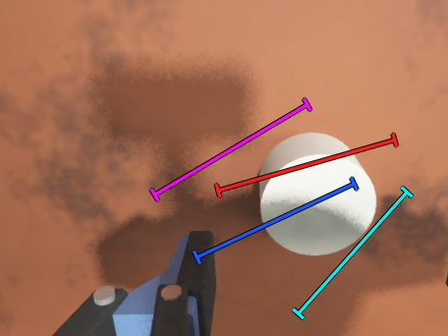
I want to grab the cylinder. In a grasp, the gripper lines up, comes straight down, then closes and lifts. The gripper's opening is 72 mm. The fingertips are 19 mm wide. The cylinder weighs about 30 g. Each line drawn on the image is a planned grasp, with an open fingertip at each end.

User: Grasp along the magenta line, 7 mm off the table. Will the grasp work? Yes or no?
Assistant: No
